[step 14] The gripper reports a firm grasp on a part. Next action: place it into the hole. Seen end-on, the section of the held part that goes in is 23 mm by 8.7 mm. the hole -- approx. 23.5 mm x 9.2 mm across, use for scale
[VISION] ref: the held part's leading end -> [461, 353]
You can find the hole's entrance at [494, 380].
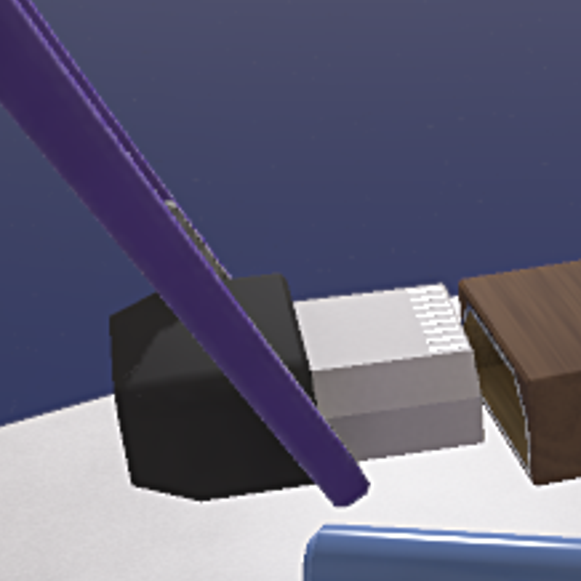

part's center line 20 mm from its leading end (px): [265, 379]
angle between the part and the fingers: 65 degrees
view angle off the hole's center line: 77 degrees
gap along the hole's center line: 3.2 mm
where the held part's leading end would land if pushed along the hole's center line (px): [491, 348]
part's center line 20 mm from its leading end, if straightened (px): [267, 387]
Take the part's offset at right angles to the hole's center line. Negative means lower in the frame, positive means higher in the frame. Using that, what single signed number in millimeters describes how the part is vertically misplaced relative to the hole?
+3.3 mm
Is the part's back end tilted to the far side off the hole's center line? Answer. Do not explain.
yes
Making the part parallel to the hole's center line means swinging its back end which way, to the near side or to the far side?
near side
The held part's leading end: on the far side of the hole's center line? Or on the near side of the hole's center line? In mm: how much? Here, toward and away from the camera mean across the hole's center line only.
1.5 mm to the near side
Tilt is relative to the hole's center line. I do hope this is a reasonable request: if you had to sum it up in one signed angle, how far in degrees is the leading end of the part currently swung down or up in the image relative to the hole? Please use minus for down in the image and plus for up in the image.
-2°
